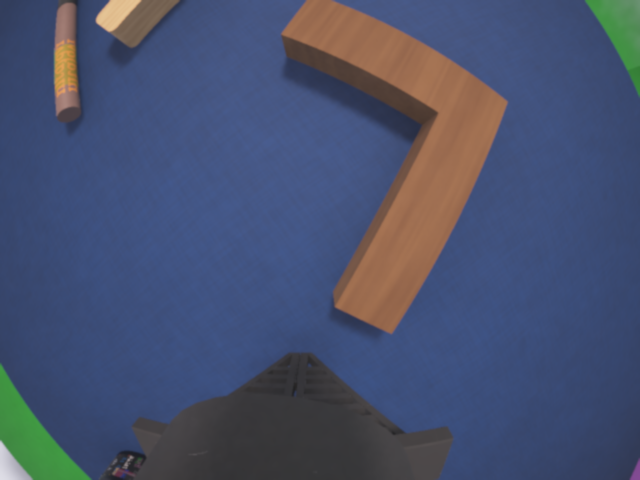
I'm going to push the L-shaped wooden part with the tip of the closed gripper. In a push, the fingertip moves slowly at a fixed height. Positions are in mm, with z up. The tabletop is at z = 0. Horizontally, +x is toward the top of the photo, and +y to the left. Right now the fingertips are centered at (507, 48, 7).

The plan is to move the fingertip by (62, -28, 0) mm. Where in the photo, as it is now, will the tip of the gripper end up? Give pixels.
(366, 221)

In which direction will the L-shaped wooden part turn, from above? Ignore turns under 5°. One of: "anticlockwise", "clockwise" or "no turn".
no turn

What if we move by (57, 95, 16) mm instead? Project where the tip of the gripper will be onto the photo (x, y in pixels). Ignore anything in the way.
(91, 237)
